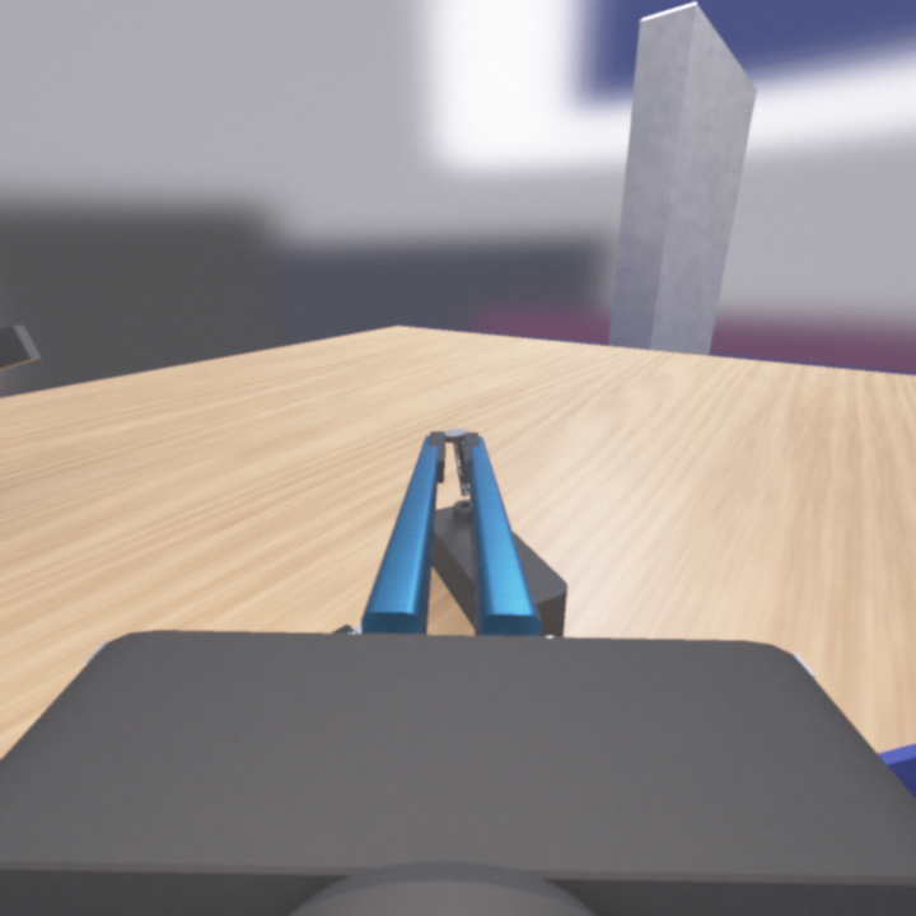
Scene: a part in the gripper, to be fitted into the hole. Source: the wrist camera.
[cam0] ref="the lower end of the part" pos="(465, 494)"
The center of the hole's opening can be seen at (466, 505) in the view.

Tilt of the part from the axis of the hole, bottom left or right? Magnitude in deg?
right, 7 degrees
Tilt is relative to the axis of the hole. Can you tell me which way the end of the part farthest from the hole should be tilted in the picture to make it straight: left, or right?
Right
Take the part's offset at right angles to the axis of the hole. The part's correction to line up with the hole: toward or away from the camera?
Toward
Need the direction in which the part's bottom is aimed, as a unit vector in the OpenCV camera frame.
[0.14, 0.91, 0.38]
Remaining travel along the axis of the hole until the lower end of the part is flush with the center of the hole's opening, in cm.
0.4 cm
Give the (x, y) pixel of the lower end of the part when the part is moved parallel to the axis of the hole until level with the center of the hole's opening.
(465, 502)
